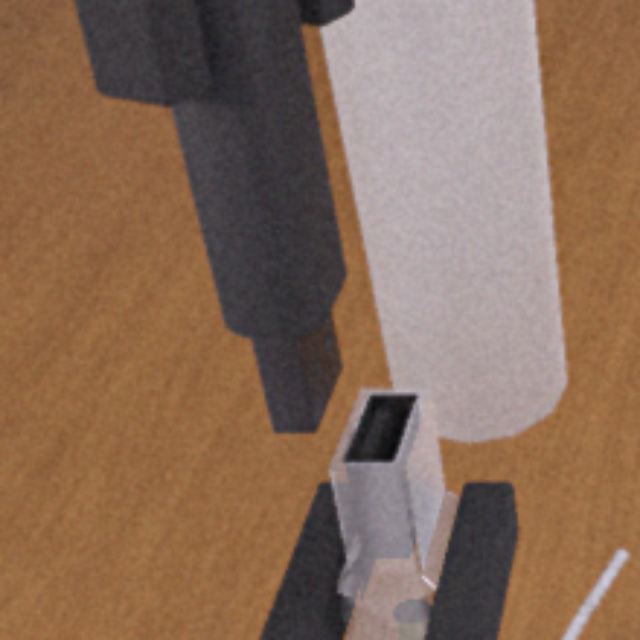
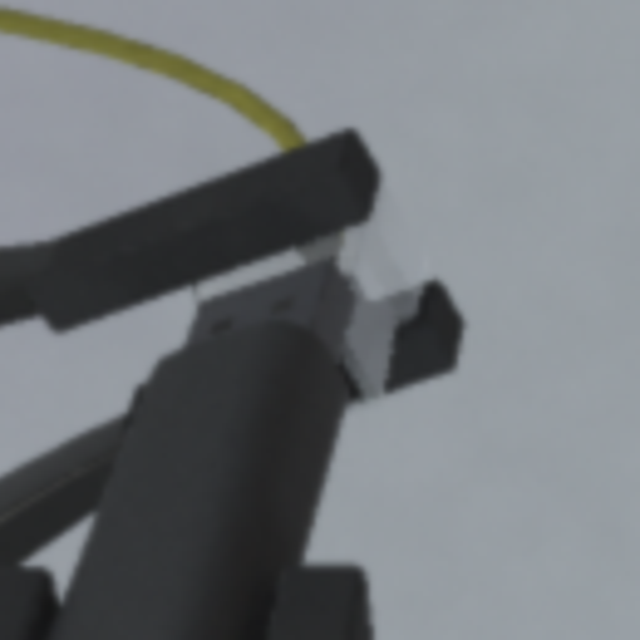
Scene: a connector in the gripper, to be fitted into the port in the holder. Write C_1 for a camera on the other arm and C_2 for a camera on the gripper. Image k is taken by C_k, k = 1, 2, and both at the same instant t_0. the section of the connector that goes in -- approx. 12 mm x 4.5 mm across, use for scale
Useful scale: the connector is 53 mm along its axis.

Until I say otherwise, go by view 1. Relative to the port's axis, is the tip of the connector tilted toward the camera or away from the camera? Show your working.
Tip at (309,400)
30 mm back along its center line: (252,134)
If it were straight, that would be at (255,128)
The difference has a component of 5.0 px toward the camera
At about 4.13 px/mm, that's 5.0 / 4.13 = 1.2 mm
Its tail end leans asin(1.2 / 30) = 2° that way, so its tip points away from the camera
Answer: Away
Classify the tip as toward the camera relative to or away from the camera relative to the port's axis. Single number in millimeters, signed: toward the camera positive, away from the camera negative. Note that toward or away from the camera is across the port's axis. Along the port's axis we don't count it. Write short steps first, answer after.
View 1: tip at (309,400), port at (382,427)
View 2: tip at (278,299), port at (280,396)
Let g be the gap along the axis, d the offset away from view 1's camera, and s the offset to the right in view 1
s ≈ -6.6 mm
In view 1 it looks 4.0 mm out along the axis: 0.84 g + 0.54 d + 0.01 s = 4.0
In view 2 it looks -7.4 mm out along the axis: 0.57 g - 0.69 d + 0.44 s = -7.4
Solving: g = 0.4 mm, d = 6.9 mm
Answer: -6.9
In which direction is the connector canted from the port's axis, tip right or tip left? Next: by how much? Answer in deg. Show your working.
Tip at (309,400)
30 mm back along its center line: (252,134)
If it were straight, that would be at (255,128)
The difference has a component of 4.6 px left
At about 11.28 px/mm, that's 4.6 / 11.28 = 0.4 mm
Its tail end leans asin(0.4 / 30) = 1° that way, so its tip points right
Answer: Right, 1°
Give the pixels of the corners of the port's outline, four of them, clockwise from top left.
(370,394), (418,394), (394,463), (343,463)
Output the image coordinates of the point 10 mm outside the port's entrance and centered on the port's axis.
(367,342)
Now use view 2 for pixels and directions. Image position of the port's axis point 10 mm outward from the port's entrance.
(261,467)
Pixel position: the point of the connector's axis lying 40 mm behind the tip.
(171,622)
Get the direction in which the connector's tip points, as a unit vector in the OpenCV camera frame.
[0.05, -0.60, 0.80]
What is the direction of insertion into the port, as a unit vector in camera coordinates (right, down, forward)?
[0.01, -0.59, 0.81]
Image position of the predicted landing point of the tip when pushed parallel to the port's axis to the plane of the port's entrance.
(279,297)
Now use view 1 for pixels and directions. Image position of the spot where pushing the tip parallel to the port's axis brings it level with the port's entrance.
(310,403)
